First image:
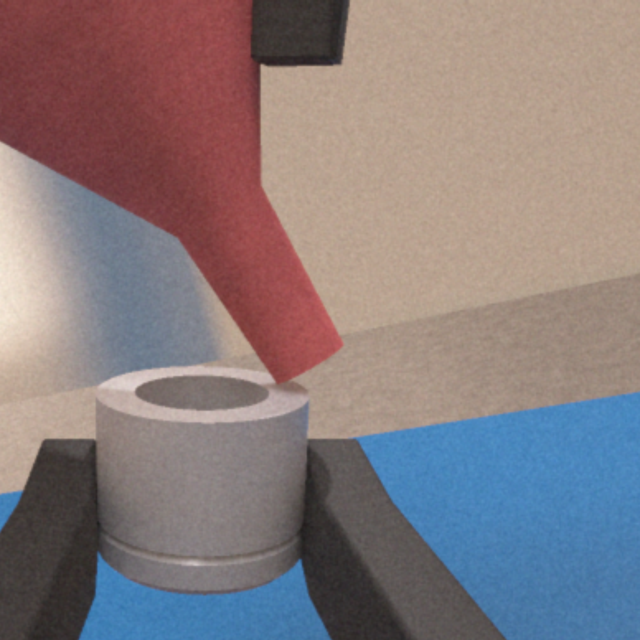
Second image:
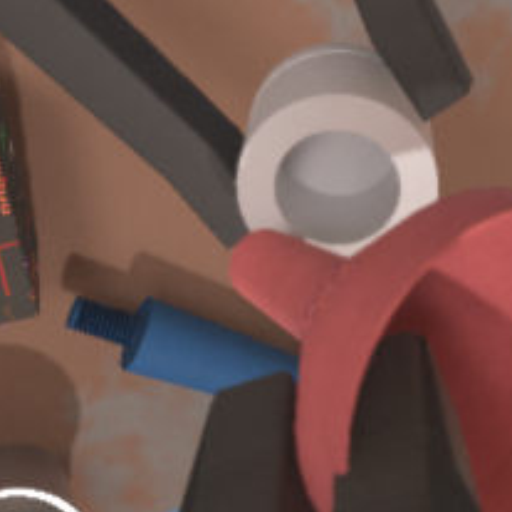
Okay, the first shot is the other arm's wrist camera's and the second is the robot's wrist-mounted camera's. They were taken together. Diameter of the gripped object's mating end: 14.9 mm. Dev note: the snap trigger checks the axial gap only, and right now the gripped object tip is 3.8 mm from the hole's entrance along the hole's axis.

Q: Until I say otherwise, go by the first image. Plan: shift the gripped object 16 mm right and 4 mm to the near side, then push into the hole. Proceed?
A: No. That move goes the wrong way. Tilt the gripped object's tail end 32.6° right and 7.1° to the near side, pivoting on its tip. Move the gripped object 16 mm left and 4 mm to the near side. Then guide it straight in.
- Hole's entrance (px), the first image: (201, 391)
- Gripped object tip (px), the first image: (309, 363)
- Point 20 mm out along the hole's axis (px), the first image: (204, 260)
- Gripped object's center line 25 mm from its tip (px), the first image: (226, 224)
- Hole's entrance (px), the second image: (337, 188)
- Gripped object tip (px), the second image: (262, 264)
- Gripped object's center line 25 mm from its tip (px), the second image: (340, 308)
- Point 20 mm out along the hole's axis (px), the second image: (335, 246)
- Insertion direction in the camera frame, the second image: [-0.01, -0.42, 0.91]
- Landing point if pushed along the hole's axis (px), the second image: (264, 253)
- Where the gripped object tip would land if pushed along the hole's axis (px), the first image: (308, 387)
